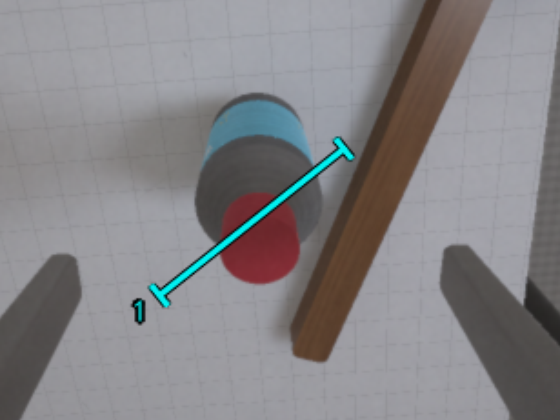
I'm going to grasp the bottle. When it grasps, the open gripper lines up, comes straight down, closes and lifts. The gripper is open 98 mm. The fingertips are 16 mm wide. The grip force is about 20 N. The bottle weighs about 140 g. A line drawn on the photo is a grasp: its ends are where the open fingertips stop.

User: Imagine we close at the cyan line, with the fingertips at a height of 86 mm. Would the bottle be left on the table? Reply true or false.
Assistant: false
